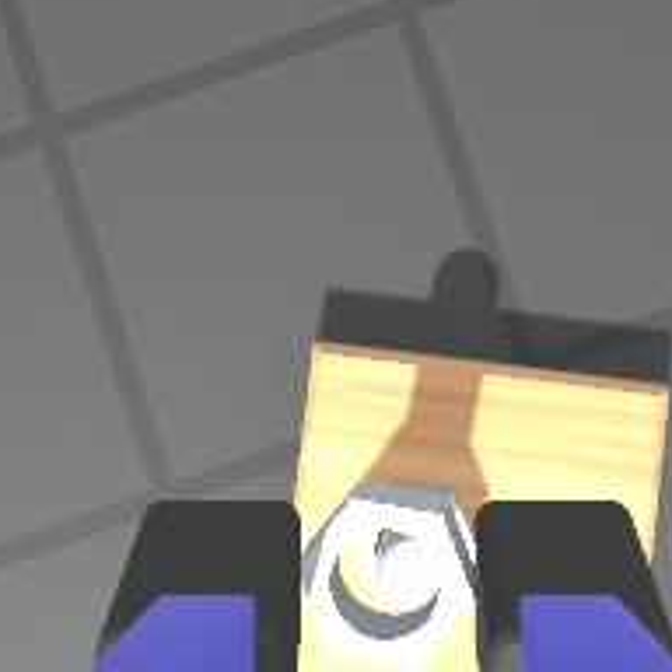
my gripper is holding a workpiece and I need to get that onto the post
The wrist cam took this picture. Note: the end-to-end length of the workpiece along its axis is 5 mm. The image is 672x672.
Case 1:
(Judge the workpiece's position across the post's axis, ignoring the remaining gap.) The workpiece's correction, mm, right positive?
1.1 mm
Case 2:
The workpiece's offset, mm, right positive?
-1.1 mm
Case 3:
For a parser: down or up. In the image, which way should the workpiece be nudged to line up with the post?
down
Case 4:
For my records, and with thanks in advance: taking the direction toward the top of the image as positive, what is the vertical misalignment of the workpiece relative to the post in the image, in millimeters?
+8.0 mm
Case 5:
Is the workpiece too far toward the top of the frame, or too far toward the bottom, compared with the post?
Too far toward the top
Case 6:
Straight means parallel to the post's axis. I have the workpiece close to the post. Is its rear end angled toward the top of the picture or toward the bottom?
Bottom
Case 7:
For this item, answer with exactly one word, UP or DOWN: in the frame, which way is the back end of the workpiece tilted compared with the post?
DOWN
